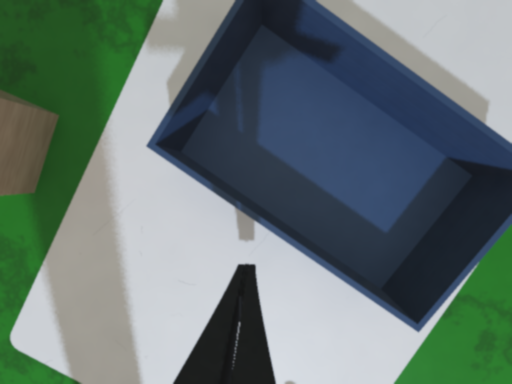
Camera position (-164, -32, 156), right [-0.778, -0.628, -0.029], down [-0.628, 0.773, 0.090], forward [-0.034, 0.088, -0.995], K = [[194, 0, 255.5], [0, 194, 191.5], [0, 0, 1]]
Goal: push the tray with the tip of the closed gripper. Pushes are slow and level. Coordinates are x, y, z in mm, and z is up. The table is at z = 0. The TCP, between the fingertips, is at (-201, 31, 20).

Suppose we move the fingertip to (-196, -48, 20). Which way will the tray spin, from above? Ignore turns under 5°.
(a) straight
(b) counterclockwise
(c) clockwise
a

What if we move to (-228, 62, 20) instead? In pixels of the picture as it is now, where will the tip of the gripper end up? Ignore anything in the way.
(248, 326)

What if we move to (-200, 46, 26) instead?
(232, 293)

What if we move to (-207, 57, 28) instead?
(230, 312)

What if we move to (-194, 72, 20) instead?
(205, 307)
